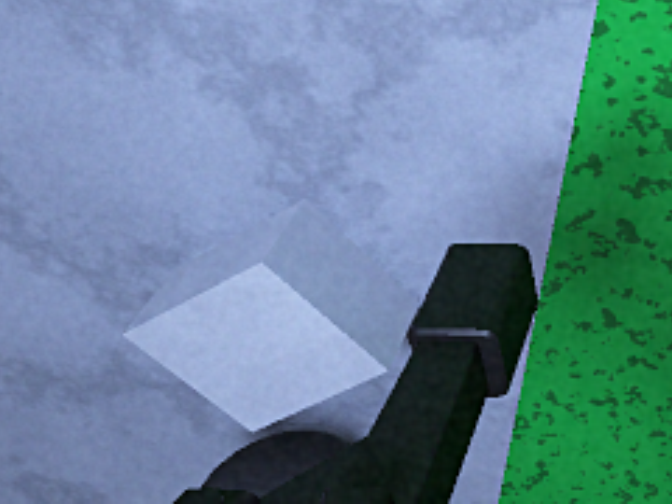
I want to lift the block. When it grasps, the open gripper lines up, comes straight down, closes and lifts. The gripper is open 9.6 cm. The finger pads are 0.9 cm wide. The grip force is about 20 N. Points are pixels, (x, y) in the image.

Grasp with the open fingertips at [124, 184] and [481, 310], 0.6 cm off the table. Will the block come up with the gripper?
No
